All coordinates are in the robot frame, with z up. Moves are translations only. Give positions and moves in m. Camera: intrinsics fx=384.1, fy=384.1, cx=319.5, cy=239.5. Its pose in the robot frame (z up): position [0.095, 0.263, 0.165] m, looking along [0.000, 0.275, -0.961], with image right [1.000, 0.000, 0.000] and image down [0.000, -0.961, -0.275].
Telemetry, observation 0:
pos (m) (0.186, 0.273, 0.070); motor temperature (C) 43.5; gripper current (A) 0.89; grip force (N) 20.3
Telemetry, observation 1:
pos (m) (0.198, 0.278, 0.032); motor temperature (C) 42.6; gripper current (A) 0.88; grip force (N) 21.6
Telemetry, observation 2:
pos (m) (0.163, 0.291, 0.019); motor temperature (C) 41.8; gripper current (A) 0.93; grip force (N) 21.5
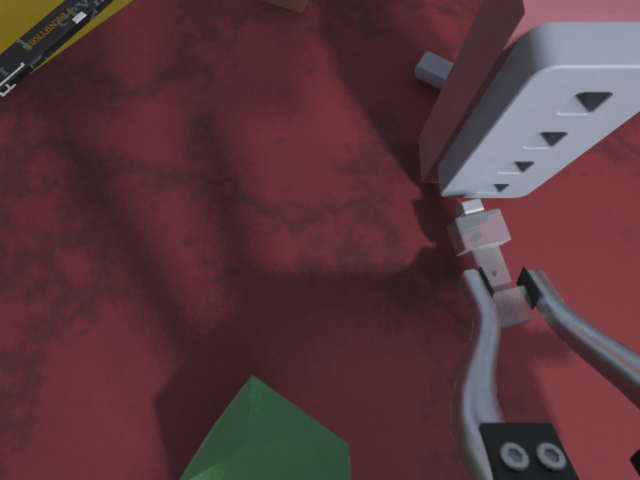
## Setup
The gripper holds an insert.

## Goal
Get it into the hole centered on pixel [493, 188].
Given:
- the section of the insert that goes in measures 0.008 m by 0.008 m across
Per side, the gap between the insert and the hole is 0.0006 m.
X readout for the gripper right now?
0.163
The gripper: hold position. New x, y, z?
(0.163, 0.291, 0.019)
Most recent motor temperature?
41.8 C
